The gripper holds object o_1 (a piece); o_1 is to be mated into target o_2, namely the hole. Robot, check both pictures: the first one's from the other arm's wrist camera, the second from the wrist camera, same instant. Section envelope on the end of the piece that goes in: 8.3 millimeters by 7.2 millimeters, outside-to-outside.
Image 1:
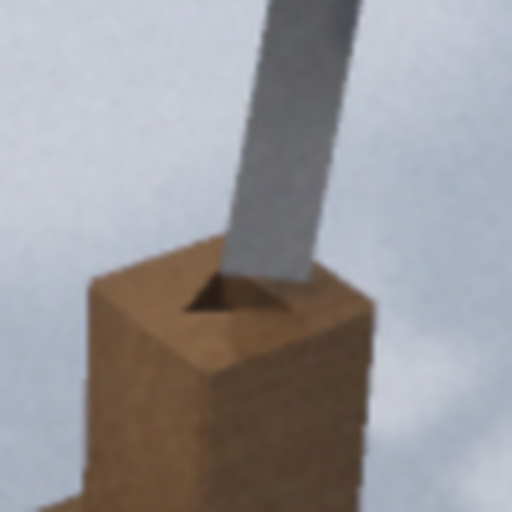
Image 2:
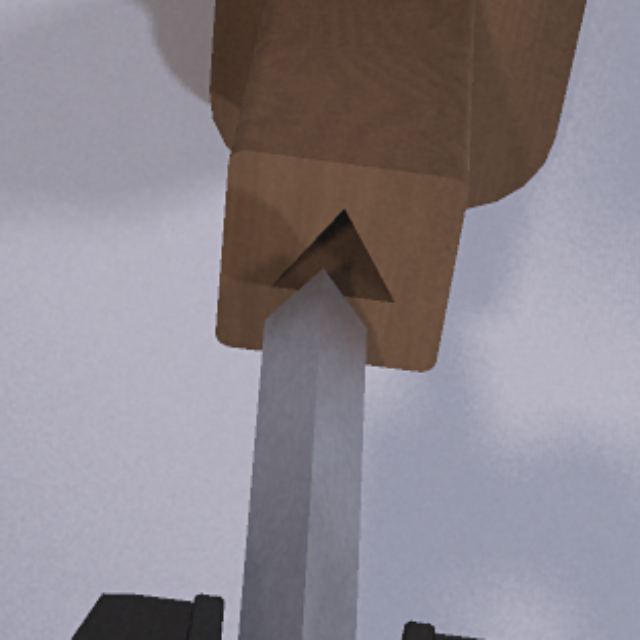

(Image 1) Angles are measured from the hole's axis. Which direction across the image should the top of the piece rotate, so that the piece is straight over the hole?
Left

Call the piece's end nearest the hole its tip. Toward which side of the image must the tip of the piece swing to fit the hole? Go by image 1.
Right

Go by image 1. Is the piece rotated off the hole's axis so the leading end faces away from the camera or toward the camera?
toward

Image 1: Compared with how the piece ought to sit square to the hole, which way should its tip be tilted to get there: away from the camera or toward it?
Away from the camera

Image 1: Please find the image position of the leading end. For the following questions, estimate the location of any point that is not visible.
(259, 267)

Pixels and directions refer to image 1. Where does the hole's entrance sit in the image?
(233, 293)

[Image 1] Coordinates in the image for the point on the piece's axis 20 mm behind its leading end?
(298, 58)

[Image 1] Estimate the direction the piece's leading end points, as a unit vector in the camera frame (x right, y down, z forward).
[-0.19, 0.93, 0.31]

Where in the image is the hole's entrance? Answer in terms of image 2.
(336, 266)

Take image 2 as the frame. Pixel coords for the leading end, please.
(318, 306)

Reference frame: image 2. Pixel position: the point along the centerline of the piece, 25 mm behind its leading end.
(301, 588)

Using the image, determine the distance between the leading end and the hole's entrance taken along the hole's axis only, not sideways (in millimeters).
3 mm

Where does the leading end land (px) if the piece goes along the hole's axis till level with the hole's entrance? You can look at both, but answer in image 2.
(321, 284)

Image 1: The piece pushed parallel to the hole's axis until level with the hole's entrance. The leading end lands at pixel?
(258, 292)

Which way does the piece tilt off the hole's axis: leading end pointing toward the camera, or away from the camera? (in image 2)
toward

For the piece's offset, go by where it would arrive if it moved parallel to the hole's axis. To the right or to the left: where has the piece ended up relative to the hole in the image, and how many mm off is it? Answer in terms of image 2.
To the left, 1 mm

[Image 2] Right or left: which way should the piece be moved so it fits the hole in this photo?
right
